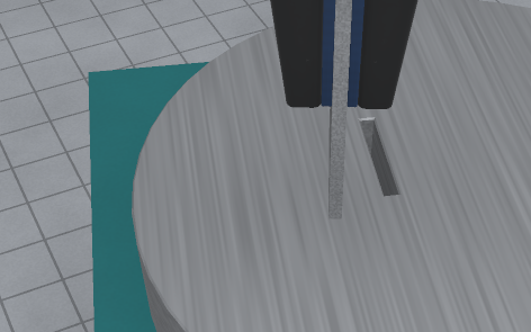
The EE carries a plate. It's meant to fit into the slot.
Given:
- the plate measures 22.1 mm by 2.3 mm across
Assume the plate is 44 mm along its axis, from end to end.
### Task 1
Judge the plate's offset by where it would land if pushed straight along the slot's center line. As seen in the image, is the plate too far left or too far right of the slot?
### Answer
Too far left
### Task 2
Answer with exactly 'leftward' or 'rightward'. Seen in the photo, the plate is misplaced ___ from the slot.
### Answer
leftward
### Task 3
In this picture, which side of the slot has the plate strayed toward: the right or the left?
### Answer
It has strayed toward the left.
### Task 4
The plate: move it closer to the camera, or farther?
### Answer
Farther
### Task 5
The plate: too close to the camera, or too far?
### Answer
Too close
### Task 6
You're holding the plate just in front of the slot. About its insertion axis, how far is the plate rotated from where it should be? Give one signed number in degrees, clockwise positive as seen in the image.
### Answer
+10°
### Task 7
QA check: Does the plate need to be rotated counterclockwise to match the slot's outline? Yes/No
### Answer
Yes
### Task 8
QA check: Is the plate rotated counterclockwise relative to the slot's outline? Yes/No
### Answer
No
